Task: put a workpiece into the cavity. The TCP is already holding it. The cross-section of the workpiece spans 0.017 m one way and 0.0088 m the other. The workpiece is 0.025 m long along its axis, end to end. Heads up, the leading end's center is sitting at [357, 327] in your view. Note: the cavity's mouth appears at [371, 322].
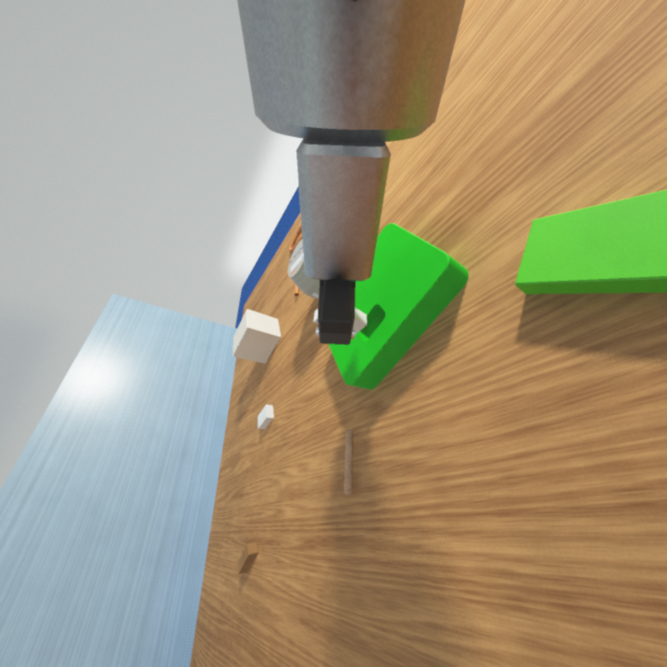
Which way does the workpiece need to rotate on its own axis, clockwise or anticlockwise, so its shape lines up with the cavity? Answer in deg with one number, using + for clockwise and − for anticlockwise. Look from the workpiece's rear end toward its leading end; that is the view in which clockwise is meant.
-18
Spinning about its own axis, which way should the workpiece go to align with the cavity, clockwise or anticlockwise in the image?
It should go anticlockwise.
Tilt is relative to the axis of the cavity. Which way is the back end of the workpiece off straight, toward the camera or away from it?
Away from the camera, by 7°.
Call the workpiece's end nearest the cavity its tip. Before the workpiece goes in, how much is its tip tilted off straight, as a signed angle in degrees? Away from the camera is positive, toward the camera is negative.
-7°
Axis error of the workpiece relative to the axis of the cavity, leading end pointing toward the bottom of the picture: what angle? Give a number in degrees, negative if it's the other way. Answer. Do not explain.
+8
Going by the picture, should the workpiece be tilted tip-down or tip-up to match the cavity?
tip-up
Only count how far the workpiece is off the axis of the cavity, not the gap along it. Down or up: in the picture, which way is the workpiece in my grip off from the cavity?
down
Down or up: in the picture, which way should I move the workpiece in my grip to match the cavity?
up
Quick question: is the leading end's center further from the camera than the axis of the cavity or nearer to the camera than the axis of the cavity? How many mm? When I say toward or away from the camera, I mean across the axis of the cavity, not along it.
8 mm nearer
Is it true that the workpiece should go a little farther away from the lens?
Yes
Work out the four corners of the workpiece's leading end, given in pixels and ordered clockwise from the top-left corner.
[348, 329], [366, 314], [367, 324], [348, 340]
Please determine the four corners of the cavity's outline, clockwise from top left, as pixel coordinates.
[376, 301], [387, 314], [365, 343], [356, 329]
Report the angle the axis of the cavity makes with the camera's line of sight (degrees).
51
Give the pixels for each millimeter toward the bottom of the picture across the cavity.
1.5
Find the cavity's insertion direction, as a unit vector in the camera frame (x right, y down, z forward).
[0.81, 0.27, 0.52]
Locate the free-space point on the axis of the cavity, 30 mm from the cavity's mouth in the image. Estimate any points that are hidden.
[333, 307]
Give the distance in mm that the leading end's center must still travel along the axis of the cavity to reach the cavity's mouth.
15 mm
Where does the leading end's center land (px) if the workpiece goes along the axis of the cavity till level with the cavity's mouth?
[375, 334]
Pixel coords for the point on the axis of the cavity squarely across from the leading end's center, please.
[353, 315]
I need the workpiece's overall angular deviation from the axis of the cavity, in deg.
11
